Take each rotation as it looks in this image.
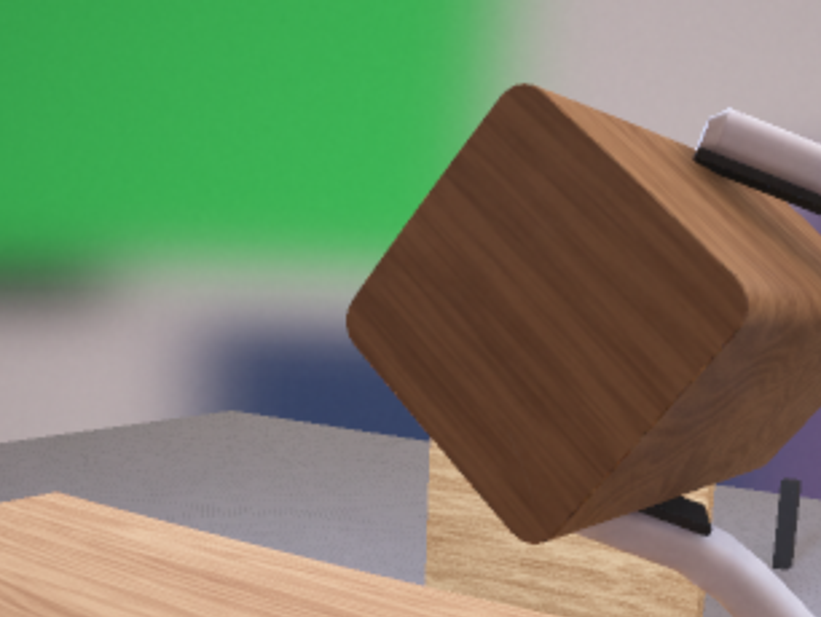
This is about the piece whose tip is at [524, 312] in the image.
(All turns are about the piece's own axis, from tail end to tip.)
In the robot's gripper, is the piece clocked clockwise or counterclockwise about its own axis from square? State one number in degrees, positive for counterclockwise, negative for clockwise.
-22
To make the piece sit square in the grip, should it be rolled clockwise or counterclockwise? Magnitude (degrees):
counterclockwise, 22°
